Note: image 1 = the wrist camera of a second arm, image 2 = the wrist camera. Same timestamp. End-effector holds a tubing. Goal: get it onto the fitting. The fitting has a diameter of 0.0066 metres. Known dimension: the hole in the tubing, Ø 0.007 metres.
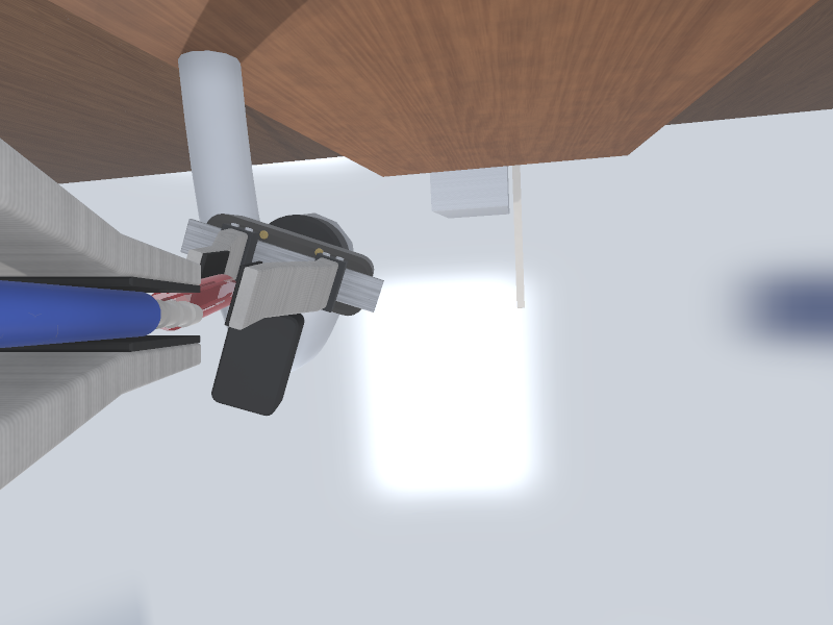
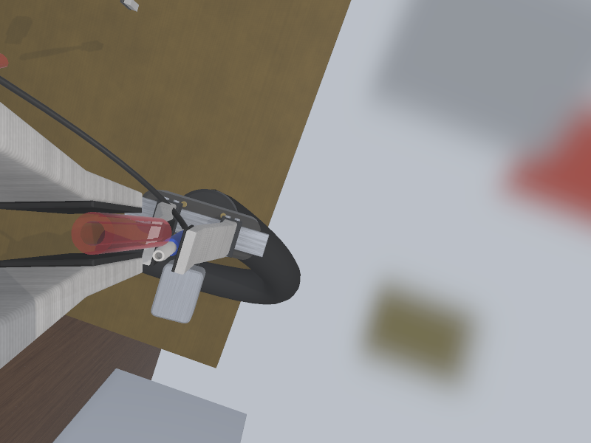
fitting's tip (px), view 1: (193, 314)
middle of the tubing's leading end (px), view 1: (168, 309)
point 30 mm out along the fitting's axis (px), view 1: (233, 314)
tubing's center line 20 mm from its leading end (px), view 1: (194, 300)
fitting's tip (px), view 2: (158, 255)
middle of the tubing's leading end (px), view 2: (157, 232)
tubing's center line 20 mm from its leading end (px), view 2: (136, 232)
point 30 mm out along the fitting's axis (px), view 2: (139, 269)
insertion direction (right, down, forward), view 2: [-0.13, -0.08, 0.99]
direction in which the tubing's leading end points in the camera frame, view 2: [0.00, 0.02, 1.00]
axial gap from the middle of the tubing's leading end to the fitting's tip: 12 mm
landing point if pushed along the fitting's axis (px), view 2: (163, 229)
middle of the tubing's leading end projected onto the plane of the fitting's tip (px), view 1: (146, 309)
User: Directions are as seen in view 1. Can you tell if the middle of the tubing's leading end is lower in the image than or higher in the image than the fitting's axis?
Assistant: higher
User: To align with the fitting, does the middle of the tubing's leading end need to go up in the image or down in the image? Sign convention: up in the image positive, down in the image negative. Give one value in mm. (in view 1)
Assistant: -1
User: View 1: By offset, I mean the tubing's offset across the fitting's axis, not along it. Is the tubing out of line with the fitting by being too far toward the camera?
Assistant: No
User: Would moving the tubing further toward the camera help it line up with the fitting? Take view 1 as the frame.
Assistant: Yes
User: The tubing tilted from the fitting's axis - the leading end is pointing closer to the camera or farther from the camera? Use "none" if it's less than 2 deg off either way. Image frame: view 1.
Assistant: closer
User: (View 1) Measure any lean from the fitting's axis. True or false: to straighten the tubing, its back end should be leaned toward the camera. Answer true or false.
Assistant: true
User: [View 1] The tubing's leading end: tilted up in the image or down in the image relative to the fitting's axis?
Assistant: down
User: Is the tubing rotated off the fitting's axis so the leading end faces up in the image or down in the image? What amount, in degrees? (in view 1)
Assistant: 9 deg down
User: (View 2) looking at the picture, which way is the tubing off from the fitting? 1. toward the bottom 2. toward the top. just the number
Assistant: 2
